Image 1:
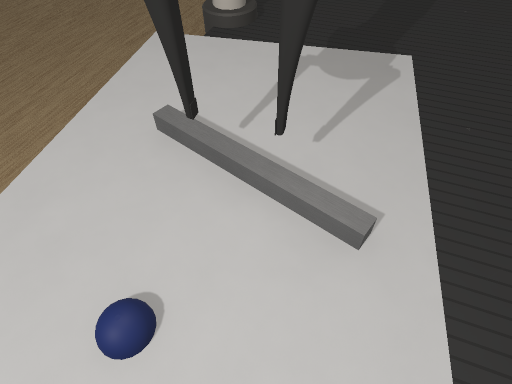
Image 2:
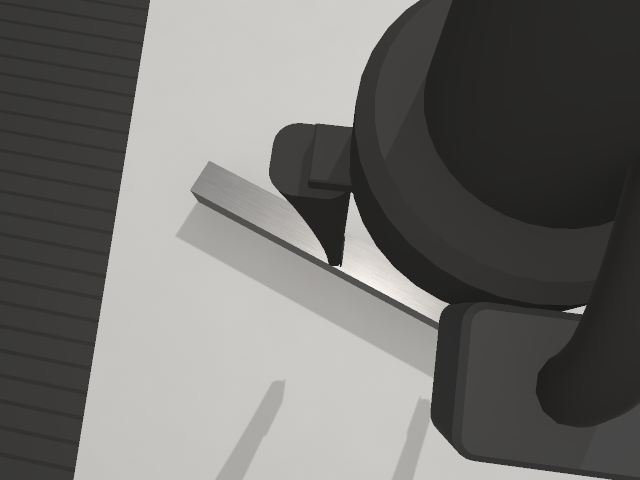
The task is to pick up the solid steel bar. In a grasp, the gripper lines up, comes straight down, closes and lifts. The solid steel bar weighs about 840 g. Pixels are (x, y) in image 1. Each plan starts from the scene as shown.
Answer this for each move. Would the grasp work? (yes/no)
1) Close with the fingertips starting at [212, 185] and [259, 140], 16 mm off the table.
yes
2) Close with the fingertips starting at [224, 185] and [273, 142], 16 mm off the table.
yes
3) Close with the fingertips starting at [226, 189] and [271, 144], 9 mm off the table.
yes
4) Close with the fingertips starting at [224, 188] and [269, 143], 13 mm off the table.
yes
